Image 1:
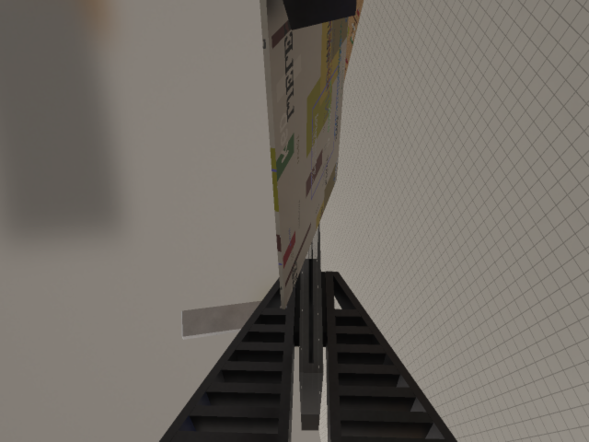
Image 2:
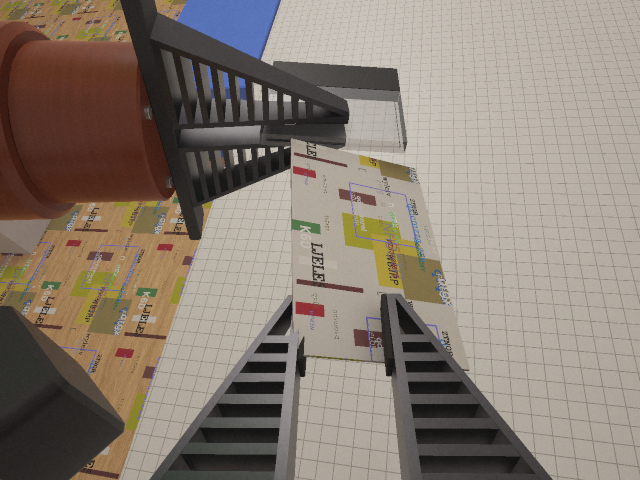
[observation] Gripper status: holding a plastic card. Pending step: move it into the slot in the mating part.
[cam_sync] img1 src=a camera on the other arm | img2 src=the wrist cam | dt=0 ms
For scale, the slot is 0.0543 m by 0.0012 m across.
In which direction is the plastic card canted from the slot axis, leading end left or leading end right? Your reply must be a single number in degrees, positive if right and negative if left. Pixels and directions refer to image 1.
-0.3
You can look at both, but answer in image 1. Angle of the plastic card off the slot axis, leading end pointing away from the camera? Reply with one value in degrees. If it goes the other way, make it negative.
-4.9
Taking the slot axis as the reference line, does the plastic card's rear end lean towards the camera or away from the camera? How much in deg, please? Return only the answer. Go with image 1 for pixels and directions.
Away, 4.9°
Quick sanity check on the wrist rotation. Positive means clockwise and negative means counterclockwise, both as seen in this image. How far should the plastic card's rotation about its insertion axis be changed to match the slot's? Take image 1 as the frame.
-16.6°
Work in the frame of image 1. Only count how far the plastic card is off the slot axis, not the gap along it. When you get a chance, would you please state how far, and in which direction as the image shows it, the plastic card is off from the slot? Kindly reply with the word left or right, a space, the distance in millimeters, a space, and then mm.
right 0.6 mm
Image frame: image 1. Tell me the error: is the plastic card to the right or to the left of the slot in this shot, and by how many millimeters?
To the right, 0.6 millimeters
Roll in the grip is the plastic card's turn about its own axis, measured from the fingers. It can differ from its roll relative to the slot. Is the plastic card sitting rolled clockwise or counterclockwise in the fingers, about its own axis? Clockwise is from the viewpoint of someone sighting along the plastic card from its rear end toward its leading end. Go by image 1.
Clockwise
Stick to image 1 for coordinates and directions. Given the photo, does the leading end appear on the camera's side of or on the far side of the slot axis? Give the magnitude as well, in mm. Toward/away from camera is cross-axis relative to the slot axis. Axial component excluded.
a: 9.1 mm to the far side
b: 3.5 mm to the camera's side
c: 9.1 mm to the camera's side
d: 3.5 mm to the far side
a
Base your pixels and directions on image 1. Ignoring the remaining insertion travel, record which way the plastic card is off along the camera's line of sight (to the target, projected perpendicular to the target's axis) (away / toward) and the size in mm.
Away, 9.1 mm
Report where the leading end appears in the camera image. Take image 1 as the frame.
(313, 234)
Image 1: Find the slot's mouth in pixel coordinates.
(310, 269)
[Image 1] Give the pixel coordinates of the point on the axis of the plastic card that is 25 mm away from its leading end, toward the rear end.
(315, 164)
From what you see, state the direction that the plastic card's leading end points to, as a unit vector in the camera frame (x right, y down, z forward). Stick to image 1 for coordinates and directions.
[0.02, 0.72, 0.70]
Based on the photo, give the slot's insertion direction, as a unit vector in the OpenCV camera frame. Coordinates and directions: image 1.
[0.03, 0.65, 0.76]
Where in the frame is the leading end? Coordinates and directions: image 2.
(355, 154)
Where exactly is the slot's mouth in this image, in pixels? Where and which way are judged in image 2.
(333, 143)
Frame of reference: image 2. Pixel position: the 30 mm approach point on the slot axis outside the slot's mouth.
(331, 197)
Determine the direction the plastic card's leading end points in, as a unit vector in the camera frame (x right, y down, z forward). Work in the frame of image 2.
[-0.05, -0.79, 0.61]
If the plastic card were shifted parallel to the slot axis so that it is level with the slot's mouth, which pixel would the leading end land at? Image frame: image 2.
(355, 146)
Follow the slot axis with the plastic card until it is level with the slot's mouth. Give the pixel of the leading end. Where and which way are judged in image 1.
(313, 244)
